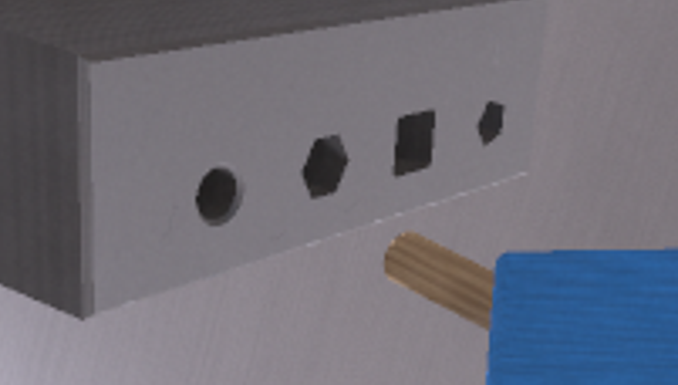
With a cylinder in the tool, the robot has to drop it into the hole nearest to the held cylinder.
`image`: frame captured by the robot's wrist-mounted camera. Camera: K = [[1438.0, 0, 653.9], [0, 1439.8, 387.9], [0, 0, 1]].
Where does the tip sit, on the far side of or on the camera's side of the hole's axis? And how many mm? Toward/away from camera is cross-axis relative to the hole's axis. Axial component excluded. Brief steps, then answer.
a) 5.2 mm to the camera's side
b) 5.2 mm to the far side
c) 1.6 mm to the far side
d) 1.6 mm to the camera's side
Tip at [397, 253], hole at [220, 194]
Gap along the axis ≈ 22.3 mm
Pushed straight in, it lands at [211, 185]
Its miss has a component of 11.8 px towards the camera
Scale that way ≈ 7.26 px/mm
Offset = 11.8 / 7.26 = 1.6 mm
Answer: d

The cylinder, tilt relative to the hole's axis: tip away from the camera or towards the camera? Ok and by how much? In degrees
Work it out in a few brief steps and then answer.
If it were straight, the cylinder would be seen about 56° from end-on
It's seen about 61° from end-on
Its tail end leans 61 - 56 = 5° away from the camera, so its tip points towards the camera
Answer: Towards, 5°

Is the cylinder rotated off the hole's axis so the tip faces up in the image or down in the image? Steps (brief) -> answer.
Tip at [397, 253]
10 mm back along its center line: [488, 299]
If it were straight, that would be at [488, 286]
The difference has a component of 12.6 px down in the image
At about 11.53 px/mm, that's 12.6 / 11.53 = 1.1 mm
Its tail end leans asin(1.1 / 10) = 6° that way, so its tip points up in the image
Answer: Up

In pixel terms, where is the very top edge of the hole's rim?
[229, 168]

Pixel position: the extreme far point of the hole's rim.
[238, 201]

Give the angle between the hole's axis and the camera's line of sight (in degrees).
49°

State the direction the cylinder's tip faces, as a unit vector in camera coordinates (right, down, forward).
[-0.85, -0.43, 0.30]

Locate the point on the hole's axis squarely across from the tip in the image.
[404, 262]
